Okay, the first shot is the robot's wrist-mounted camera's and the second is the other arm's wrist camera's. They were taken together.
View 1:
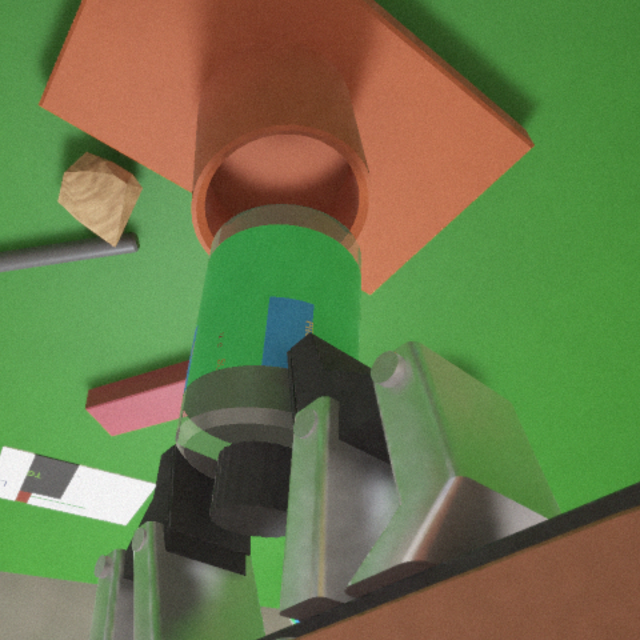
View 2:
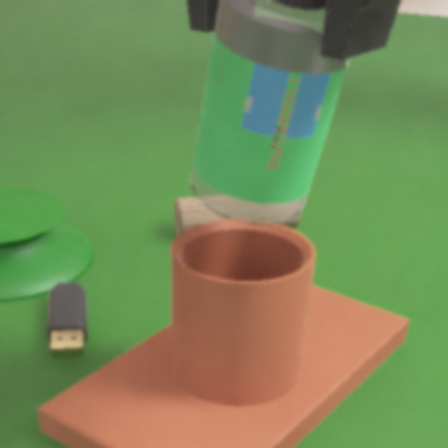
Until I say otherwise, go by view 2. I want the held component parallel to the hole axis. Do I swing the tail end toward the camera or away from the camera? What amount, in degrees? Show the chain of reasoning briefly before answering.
If it were straight, the held component would be seen about 69° from end-on
It's seen about 62° from end-on
Its tail end leans 69 - 62 = 7° toward the camera, so its leading end points away from the camera
Answer: 7° away
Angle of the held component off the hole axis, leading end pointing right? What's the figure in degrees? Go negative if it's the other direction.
-9
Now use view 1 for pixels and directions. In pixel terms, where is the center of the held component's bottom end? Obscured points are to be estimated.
[285, 255]
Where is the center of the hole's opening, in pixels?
[282, 213]
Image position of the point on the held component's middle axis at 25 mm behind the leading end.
[275, 345]
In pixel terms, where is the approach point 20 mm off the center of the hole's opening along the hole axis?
[286, 265]
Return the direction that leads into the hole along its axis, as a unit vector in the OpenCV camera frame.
[0.00, -0.78, 0.62]
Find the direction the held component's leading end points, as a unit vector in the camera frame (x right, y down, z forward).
[0.13, -0.87, 0.48]
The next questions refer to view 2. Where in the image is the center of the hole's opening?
[242, 248]
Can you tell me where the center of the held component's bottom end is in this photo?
[246, 196]
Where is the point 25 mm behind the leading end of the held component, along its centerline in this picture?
[266, 110]
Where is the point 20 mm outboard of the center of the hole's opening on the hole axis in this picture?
[246, 183]
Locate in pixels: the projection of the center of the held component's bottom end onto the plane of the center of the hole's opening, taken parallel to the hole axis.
[243, 248]
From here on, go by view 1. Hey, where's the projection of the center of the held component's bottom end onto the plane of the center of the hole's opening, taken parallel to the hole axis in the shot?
[281, 213]
